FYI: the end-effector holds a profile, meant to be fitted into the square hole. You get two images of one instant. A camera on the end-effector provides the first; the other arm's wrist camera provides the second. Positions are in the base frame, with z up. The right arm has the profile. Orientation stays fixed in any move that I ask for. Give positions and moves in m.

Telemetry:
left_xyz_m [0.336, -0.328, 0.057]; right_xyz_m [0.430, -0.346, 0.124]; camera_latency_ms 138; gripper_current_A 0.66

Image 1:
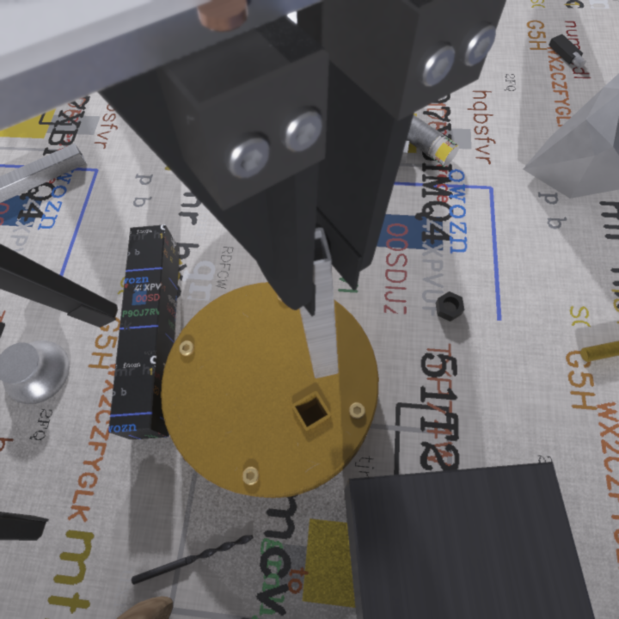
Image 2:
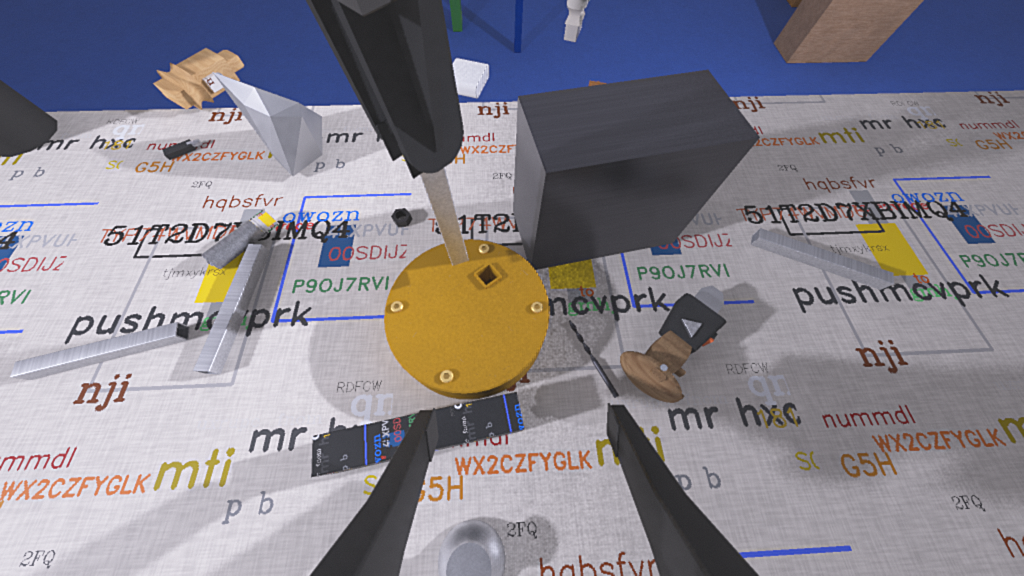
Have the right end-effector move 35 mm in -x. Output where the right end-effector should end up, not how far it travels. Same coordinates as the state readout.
[0.395, -0.346, 0.124]

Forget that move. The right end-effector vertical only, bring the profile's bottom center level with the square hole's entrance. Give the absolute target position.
[0.430, -0.346, 0.108]

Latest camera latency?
138 ms
